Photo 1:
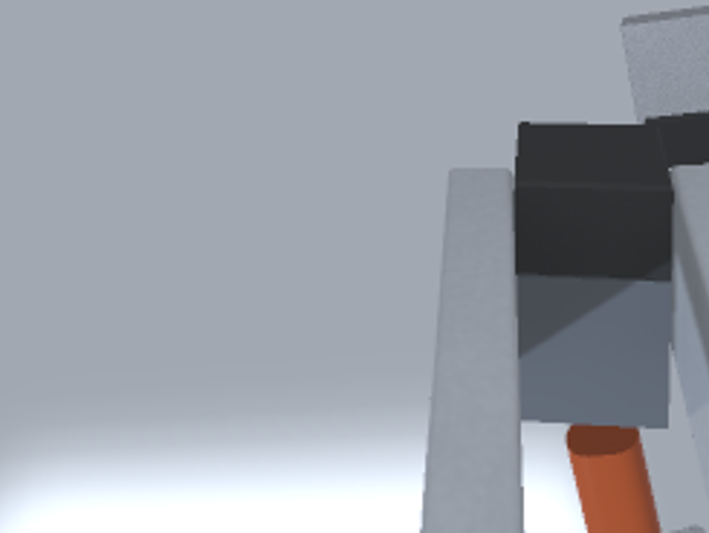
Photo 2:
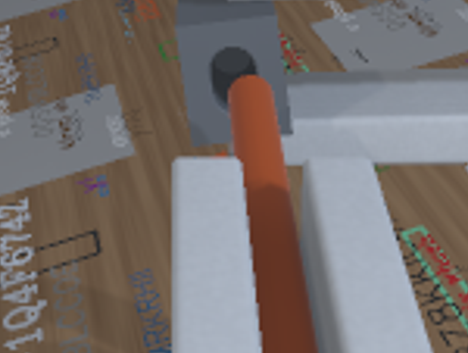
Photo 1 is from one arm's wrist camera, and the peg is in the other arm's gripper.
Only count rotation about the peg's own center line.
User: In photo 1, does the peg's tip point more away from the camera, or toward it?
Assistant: Toward
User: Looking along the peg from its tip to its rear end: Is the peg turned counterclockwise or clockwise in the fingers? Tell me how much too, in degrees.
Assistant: Clockwise, 8 degrees
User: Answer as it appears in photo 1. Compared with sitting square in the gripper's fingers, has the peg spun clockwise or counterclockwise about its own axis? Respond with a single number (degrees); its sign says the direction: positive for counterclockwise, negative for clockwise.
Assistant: -8
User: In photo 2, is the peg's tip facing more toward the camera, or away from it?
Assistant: Away
